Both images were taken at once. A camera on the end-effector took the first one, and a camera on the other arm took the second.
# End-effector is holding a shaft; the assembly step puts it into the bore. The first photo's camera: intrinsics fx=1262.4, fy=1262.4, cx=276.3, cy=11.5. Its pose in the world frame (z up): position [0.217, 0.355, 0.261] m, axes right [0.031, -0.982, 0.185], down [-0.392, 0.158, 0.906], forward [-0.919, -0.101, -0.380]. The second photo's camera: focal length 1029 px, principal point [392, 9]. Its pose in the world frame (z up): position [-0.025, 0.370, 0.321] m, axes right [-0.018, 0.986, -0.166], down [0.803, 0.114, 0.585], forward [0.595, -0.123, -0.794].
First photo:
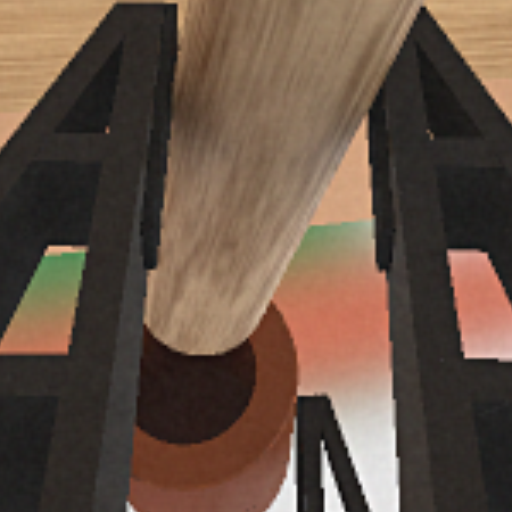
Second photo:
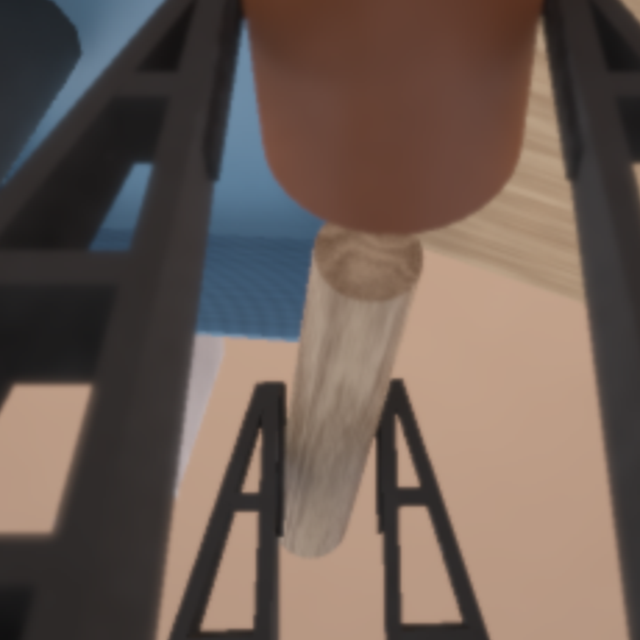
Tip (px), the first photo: [201, 289]
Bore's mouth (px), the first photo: [186, 371]
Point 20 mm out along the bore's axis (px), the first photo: [176, 328]
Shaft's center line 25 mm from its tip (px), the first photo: [229, 208]
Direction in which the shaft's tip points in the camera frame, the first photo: [-0.15, 0.48, 0.86]
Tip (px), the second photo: [369, 253]
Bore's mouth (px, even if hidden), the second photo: [392, 128]
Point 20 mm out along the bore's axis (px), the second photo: [392, 235]
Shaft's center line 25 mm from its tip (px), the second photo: [347, 351]
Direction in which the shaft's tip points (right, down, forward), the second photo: [0.14, -0.73, -0.67]
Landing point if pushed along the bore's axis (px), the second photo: [365, 112]
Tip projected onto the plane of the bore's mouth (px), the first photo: [210, 352]
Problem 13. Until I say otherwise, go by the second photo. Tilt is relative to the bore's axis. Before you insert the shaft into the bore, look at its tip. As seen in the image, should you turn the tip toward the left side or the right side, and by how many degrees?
The left side, 8 degrees
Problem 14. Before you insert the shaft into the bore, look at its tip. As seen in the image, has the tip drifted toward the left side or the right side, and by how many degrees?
The right side, 8 degrees
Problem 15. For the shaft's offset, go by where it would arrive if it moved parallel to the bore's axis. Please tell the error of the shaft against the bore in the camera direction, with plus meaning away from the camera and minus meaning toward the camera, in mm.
+2.4 mm
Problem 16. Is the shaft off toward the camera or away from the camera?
away from the camera
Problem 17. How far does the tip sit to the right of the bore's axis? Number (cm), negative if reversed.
-0.30
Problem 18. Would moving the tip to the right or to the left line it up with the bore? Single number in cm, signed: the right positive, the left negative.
0.30
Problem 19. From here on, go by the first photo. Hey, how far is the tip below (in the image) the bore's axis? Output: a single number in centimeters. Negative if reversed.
-0.24
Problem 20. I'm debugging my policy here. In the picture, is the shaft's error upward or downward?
Upward
